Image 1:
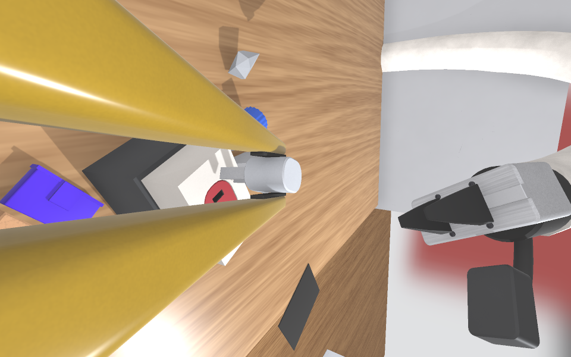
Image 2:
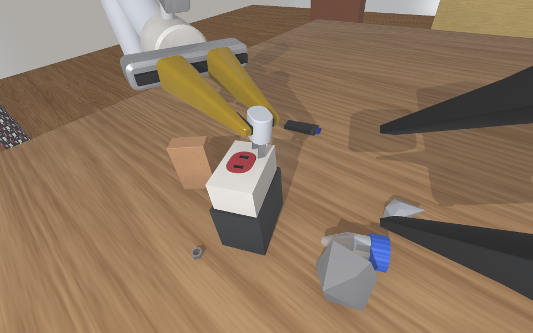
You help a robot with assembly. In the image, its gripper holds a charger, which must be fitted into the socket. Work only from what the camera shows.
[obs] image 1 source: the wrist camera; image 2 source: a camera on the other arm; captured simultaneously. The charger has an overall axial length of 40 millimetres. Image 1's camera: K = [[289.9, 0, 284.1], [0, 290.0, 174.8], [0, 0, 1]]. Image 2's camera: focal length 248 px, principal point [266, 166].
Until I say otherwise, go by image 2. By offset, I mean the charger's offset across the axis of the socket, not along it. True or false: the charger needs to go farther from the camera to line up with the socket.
False
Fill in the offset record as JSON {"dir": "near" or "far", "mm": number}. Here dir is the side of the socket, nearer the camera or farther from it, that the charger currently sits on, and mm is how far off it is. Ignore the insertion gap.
{"dir": "far", "mm": 6.4}
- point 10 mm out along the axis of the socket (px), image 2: [239, 152]
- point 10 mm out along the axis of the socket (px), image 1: [236, 207]
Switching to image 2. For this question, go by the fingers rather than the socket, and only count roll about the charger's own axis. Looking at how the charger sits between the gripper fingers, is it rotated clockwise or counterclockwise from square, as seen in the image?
Clockwise
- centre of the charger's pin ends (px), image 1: [227, 175]
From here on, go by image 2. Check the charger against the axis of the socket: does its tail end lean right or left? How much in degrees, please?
8 degrees right
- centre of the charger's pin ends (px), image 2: [258, 152]
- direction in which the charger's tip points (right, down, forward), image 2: [-0.05, 0.71, 0.70]
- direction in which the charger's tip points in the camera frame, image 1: [-0.91, 0.00, 0.42]
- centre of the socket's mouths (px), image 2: [241, 161]
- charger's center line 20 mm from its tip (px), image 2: [259, 134]
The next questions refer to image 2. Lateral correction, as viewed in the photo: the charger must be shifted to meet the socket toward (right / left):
Left
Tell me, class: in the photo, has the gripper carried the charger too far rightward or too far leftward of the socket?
It has carried it too far rightward.
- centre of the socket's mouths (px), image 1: [222, 205]
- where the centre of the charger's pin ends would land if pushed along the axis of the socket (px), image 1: [226, 175]
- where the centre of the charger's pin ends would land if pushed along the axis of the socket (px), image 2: [258, 153]
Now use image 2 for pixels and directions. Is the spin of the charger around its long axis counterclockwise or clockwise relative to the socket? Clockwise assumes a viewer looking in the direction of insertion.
counterclockwise
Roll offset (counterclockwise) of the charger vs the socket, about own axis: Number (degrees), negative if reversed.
43
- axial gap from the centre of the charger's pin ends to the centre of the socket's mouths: 1.1 mm
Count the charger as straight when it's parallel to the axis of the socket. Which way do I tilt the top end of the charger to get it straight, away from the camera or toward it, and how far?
Away from the camera, 4 degrees
